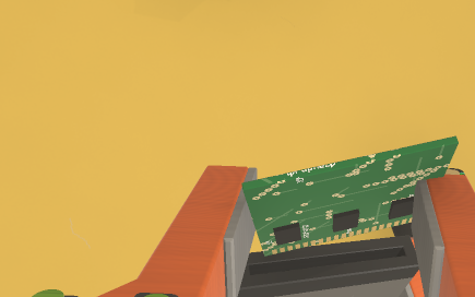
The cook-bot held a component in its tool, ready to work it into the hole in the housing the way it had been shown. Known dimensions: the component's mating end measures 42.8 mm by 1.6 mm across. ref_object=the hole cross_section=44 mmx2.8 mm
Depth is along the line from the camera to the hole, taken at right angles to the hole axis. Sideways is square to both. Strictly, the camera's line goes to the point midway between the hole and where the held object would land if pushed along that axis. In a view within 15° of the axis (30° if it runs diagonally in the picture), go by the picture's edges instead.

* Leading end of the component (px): (345, 234)
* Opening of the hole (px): (330, 259)
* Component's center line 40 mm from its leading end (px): (350, 173)
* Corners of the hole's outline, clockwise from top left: (248, 264), (402, 246), (406, 255), (250, 274)
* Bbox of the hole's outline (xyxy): [248, 246, 406, 274]
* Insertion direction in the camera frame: [-0.26, 0.60, 0.75]
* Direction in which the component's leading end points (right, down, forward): [-0.01, 0.40, 0.92]
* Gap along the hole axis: 7 mm
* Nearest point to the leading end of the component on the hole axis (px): (337, 246)
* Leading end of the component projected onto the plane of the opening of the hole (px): (337, 248)
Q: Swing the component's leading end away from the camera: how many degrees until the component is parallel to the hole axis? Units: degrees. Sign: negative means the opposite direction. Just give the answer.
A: -20
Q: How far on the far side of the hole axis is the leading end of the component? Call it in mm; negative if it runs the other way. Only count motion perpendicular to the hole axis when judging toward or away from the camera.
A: 4
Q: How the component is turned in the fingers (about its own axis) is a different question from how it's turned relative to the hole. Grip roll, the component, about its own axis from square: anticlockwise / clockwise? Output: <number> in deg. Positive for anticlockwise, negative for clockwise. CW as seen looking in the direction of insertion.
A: 16
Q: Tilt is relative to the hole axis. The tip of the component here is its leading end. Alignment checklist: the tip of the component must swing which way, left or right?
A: left
